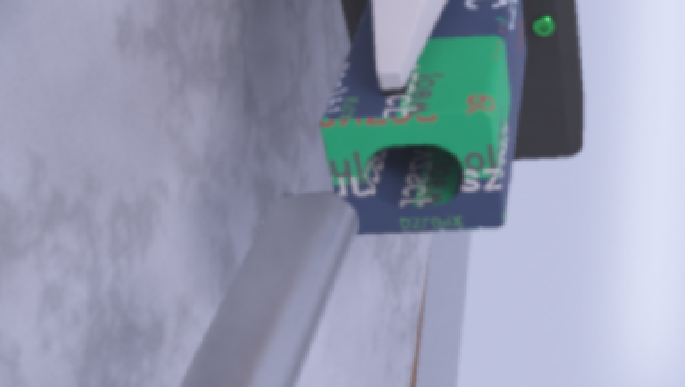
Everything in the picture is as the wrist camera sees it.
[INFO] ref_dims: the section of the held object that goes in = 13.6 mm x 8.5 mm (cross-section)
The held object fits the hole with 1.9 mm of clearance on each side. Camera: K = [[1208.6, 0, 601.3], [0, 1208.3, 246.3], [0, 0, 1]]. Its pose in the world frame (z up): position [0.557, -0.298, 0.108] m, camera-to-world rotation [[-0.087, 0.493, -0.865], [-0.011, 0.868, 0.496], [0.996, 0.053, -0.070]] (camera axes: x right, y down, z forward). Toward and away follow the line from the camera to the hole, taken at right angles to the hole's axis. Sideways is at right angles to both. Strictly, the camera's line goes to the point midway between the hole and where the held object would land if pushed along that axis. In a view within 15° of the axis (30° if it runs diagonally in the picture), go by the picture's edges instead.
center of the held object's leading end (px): (319, 206)
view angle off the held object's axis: 36°
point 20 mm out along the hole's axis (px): (397, 242)
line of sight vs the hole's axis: 33°
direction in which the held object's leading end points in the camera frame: [0.05, -0.56, 0.82]
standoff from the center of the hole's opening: 25 mm
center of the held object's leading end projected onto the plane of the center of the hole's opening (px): (349, 122)
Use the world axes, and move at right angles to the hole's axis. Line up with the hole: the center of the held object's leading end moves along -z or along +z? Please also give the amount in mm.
10 mm +z
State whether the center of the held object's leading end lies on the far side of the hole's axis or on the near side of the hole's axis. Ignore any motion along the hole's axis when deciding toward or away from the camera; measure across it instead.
near side
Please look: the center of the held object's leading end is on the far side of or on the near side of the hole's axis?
near side
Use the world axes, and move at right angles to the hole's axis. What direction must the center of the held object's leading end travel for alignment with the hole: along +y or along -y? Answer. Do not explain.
+y
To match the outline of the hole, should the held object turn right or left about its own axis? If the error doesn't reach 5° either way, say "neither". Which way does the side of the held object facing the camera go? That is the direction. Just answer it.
neither
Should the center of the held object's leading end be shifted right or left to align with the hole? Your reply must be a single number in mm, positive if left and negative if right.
-13
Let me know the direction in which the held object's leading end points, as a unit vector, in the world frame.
[-1.00, -0.08, -0.04]
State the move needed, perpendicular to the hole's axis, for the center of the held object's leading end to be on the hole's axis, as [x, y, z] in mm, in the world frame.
[-1.7, 10.2, 9.9]
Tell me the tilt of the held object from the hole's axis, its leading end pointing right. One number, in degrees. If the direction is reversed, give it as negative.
3
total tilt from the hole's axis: 3°
